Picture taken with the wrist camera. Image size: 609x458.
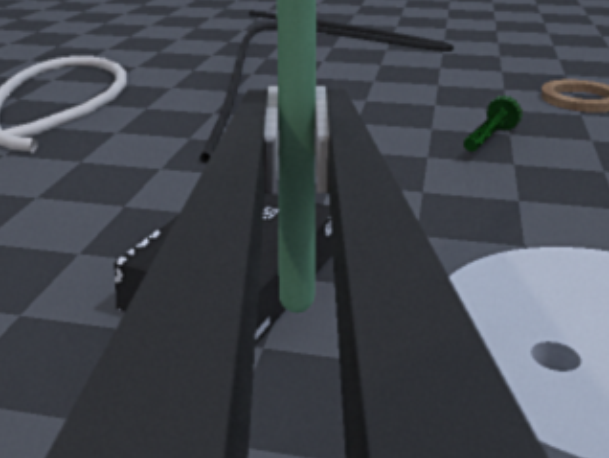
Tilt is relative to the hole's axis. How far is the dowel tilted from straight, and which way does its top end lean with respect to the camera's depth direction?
4 degrees, top end toward the camera

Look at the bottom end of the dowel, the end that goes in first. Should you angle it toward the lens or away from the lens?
toward
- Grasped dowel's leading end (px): (297, 309)
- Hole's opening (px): (555, 356)
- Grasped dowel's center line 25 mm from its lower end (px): (296, 180)
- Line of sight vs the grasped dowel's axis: 54 degrees
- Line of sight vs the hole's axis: 57 degrees
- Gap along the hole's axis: 6 mm
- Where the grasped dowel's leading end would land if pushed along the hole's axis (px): (297, 340)
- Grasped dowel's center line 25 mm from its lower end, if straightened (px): (297, 176)
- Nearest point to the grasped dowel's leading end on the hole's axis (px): (558, 324)
